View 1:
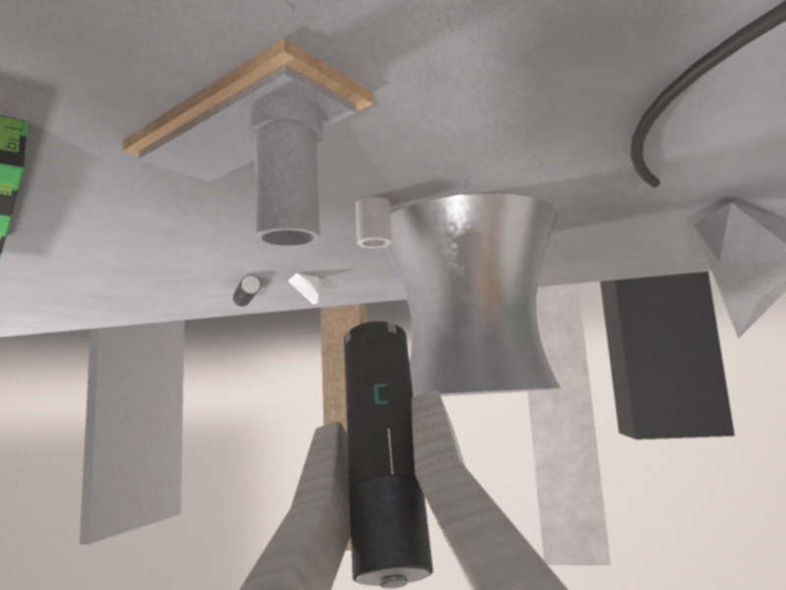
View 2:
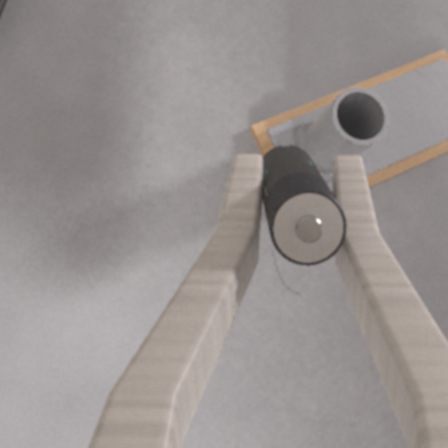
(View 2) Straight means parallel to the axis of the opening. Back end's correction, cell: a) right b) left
a
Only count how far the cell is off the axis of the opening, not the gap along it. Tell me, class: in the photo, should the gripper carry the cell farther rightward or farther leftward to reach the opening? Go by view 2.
It should carry it farther rightward.
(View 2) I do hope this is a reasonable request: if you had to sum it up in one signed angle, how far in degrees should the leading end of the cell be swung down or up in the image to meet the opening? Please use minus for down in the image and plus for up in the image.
-25°
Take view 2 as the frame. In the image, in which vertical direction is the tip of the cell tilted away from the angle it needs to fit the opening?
Up
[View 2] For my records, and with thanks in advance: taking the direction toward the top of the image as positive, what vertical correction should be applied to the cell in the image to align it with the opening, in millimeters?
+28.2 mm
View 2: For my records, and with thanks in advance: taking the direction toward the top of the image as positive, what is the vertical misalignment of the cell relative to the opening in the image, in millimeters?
-28.2 mm
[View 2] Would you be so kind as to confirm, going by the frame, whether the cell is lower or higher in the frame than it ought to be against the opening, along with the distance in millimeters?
Lower, 28.2 mm
